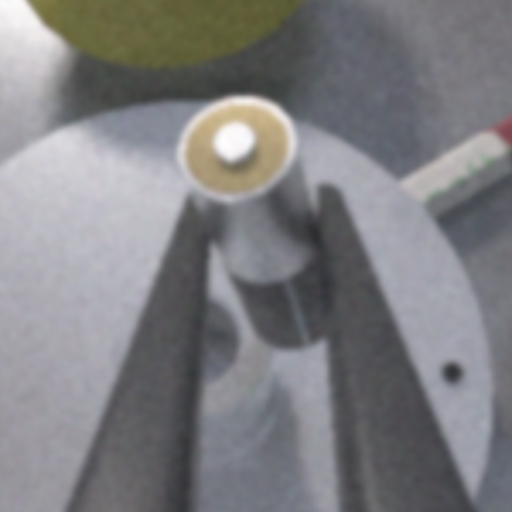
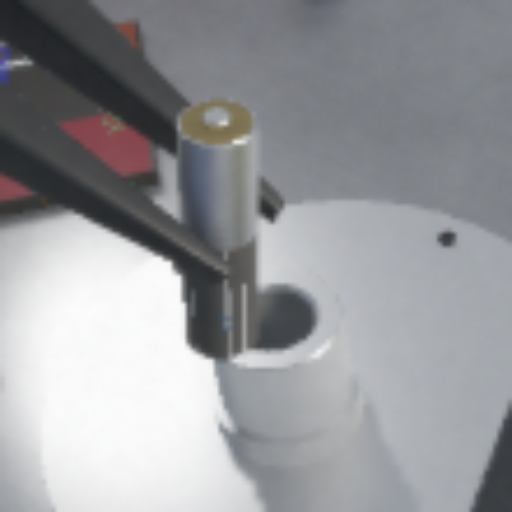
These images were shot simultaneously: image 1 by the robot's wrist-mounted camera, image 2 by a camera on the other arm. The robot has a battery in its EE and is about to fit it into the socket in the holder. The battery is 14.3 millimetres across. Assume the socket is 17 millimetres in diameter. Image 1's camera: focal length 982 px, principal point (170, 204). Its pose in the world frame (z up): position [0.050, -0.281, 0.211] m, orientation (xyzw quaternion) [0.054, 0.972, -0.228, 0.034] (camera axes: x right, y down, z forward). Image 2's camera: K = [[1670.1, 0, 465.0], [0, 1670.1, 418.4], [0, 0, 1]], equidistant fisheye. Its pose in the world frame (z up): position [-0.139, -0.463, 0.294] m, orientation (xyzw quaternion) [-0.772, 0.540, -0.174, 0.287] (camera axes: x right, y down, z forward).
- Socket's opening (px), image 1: (191, 339)
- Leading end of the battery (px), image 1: (292, 310)
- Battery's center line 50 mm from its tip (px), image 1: (236, 146)
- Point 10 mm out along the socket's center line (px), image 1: (186, 320)
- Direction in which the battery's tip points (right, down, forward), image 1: [0.24, 0.48, 0.84]
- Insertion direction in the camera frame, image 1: [0.09, 0.44, 0.89]
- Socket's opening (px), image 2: (273, 317)
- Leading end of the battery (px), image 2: (221, 336)
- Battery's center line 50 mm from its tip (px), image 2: (216, 121)
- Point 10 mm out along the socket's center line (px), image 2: (266, 283)
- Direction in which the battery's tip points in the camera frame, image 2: [-0.08, 0.71, 0.70]
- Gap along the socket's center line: 1.2 cm
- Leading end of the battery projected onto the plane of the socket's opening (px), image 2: (230, 377)
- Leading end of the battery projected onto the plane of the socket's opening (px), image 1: (290, 334)
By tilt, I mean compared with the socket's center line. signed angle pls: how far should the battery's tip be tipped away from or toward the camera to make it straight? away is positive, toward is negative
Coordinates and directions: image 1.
+3.9°
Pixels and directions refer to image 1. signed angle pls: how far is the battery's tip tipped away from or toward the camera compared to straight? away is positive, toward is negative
-3.9°
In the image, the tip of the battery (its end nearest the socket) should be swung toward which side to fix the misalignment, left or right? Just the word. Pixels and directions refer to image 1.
left
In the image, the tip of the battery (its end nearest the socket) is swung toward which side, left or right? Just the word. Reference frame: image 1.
right
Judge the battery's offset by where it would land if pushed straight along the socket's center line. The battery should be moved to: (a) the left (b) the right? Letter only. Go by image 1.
a
